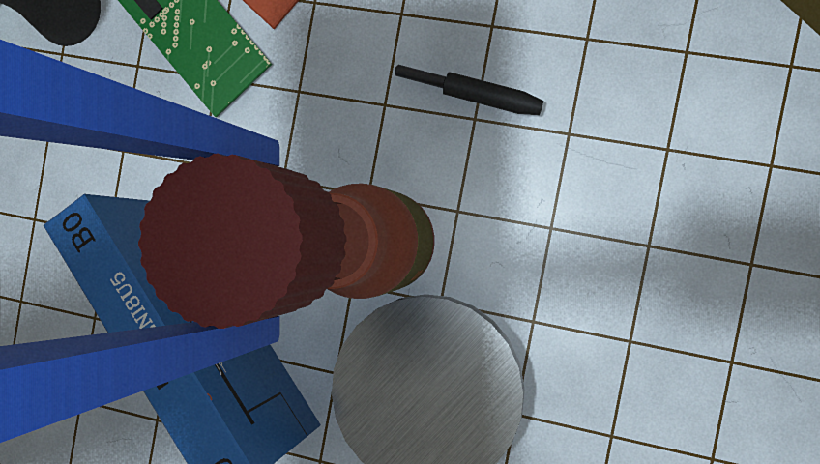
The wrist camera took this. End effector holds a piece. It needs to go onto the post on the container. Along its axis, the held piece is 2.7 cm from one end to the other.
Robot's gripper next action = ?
It's lined up and straight, so slide it straight on.
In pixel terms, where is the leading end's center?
(276, 241)
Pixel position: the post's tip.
(330, 241)
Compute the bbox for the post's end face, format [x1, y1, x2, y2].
[286, 194, 375, 287]
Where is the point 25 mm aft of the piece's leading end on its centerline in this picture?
(224, 241)
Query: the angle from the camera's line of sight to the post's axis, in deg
17 deg
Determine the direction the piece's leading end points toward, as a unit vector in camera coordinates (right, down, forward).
[0.19, 0.00, 0.98]
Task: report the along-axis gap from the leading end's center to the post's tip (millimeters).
38 mm
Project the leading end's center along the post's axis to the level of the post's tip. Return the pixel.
(330, 241)
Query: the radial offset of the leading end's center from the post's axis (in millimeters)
0 mm
